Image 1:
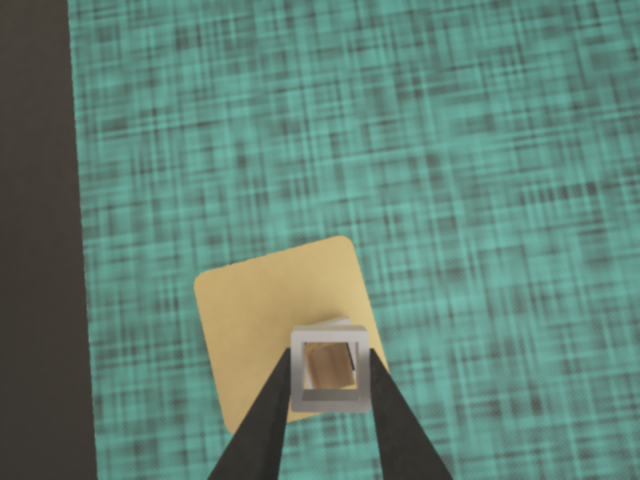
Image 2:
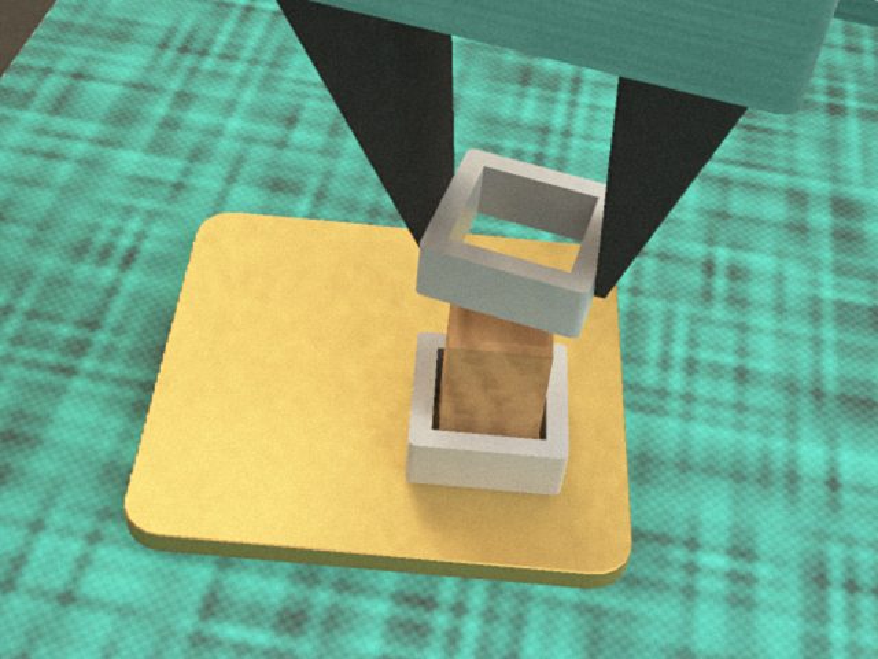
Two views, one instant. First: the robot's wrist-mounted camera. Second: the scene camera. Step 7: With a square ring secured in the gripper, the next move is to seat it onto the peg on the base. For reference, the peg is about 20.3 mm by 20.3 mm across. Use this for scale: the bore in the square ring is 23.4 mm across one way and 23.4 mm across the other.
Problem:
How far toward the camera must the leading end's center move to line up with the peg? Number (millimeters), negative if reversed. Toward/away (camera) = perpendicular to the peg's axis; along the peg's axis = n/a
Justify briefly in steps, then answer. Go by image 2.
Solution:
Image 2: leading end at (517, 264), peg at (502, 310)
Image 1: leading end at (329, 361), peg at (329, 369)
Let g be the gap along the axis, d the offset away from image 2's camera, and s the offset to the right in image 2
s ≈ 1.4 mm
In image 2 it looks 9.5 mm out along the axis: 0.73 g + 0.69 d = 9.5
In image 1 it looks -3.2 mm out along the axis: 0.32 g - 0.93 d - 0.18 s = -3.2
Solving: g = 7.6 mm, d = 5.8 mm
Final answer: 5.8
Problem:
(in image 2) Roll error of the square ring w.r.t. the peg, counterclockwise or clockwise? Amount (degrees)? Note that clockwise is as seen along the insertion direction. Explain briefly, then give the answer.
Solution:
Across its leading end, its midline runs from (438, 241) to (597, 286)
Matched to the peg, that would run from (434, 255) to (599, 272)
So it's rolled about 15° clockwise
Final answer: 15° clockwise
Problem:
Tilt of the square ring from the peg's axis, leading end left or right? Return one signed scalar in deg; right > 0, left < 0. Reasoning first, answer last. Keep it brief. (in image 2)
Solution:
Leading end at (517, 264)
10 mm back along its center line: (524, 225)
If it were straight, that would be at (523, 225)
The difference has a component of 0.8 px right
At about 5.26 px/mm, that's 0.8 / 5.26 = 0.2 mm
Its tail end leans asin(0.2 / 10) = 1° that way, so its leading end points left
Final answer: -1
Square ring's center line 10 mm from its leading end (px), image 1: (330, 369)
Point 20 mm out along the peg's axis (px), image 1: (329, 386)
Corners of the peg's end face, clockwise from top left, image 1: (306, 355), (342, 346), (352, 383), (316, 393)
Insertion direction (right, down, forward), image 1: [0.04, 0.09, 1.00]
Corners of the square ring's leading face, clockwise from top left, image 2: (462, 193), (615, 236), (577, 341), (412, 293)
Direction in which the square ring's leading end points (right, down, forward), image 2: [-0.09, 0.71, 0.70]
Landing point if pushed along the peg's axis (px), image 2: (512, 292)
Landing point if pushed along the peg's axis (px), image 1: (329, 356)
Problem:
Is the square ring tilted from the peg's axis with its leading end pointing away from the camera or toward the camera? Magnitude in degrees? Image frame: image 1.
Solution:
0°
